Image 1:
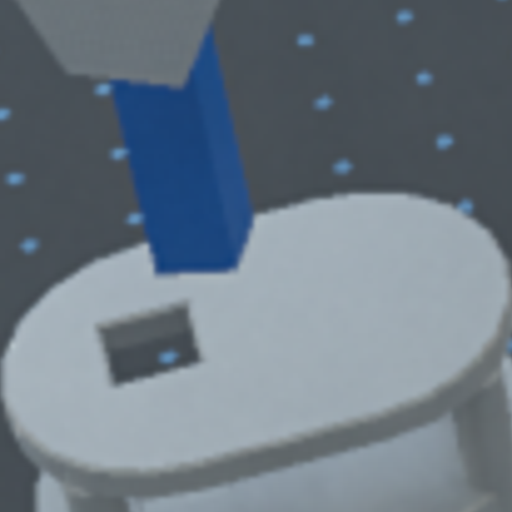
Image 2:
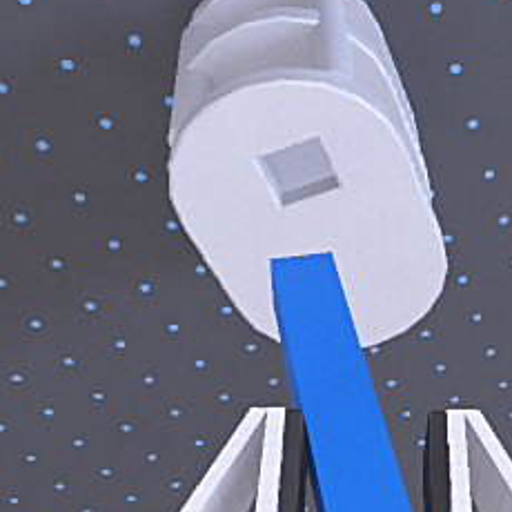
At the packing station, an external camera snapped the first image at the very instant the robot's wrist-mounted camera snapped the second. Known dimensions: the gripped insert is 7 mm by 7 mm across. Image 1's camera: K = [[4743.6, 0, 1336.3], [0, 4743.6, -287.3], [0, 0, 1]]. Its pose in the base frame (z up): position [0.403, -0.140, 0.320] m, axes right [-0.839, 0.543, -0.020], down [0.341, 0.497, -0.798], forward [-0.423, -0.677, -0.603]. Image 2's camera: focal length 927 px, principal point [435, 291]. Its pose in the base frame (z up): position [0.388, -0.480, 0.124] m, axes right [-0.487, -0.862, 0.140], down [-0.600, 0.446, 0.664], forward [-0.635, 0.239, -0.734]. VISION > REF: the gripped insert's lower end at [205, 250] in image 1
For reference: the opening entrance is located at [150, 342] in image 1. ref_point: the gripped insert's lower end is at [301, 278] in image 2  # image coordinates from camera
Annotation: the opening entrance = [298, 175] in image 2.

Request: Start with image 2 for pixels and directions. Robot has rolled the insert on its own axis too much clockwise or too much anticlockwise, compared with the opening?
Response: clockwise

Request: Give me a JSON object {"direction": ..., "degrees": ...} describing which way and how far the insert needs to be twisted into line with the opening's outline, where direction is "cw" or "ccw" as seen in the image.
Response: {"direction": "ccw", "degrees": 21}

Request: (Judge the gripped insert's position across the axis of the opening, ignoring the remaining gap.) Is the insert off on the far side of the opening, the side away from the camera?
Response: Yes

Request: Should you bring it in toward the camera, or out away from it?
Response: In toward the camera

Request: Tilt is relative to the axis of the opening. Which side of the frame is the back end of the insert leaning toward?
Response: Right

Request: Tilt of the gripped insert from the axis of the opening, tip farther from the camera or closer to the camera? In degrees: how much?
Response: Farther, 3°

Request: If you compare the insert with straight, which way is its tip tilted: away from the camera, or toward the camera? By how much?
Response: Away from the camera, 3 degrees

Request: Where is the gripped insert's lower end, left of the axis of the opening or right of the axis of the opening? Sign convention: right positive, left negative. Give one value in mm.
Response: -0.3
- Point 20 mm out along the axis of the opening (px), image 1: [109, 172]
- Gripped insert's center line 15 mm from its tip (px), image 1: [172, 104]
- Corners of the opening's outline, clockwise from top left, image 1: [98, 325], [186, 302], [201, 360], [112, 383]
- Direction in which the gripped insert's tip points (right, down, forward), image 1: [0.07, 0.86, 0.50]
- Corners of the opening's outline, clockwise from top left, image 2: [255, 160], [316, 139], [340, 188], [282, 208]
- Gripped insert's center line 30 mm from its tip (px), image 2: [353, 479]
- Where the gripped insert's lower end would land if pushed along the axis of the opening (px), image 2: [298, 220]
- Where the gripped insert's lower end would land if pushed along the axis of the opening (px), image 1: [226, 344]

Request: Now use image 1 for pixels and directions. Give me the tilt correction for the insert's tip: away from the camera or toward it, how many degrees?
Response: Away from the camera, 8°

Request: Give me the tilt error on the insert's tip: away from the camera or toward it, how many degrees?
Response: Toward the camera, 8°

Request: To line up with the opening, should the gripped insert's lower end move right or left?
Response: Left

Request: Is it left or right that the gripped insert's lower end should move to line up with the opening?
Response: Left
